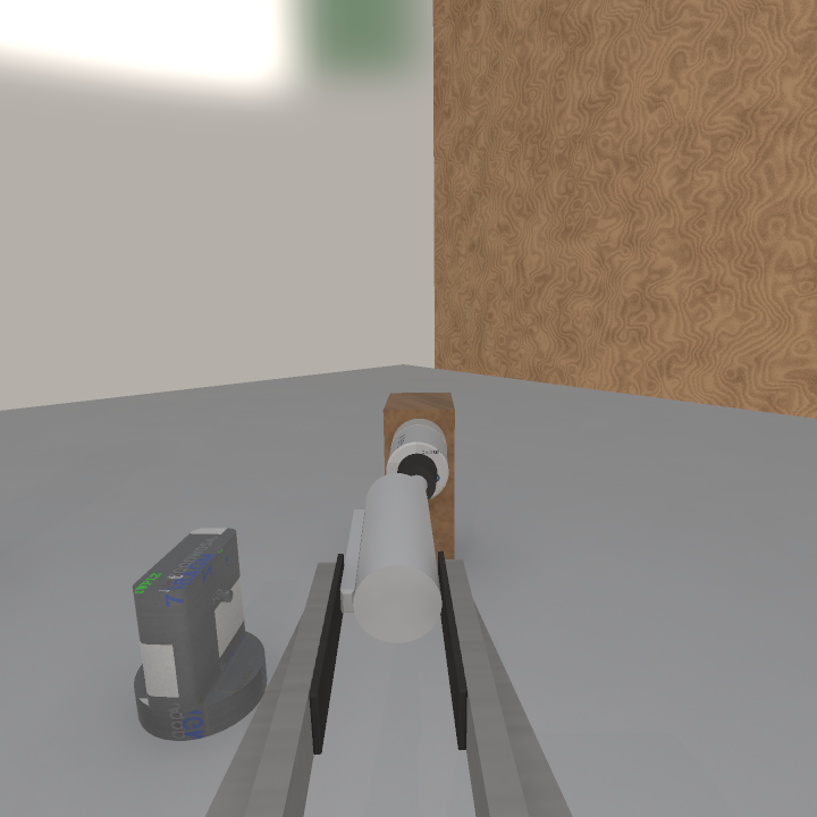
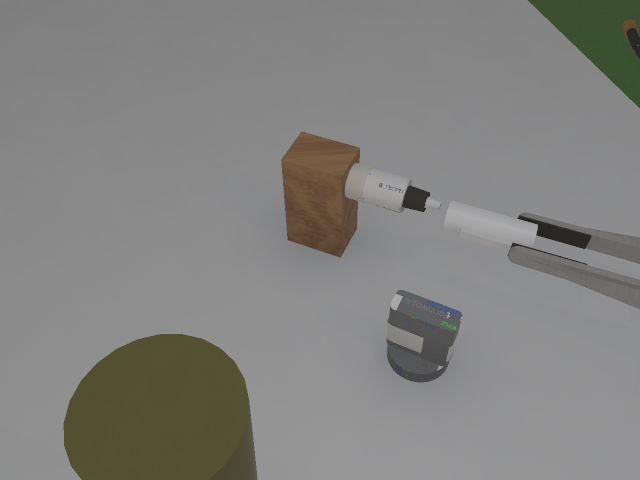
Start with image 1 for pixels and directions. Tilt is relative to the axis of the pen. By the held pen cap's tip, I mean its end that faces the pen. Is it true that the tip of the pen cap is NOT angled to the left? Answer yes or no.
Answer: no
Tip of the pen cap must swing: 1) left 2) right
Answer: 2
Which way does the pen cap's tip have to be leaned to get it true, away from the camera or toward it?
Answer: Away
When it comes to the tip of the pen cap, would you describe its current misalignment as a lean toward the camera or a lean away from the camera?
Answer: Toward
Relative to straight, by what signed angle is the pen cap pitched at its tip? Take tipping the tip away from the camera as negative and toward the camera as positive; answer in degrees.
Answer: +2°
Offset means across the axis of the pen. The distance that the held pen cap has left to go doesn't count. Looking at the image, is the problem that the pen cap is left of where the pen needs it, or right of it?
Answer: It's left of it.
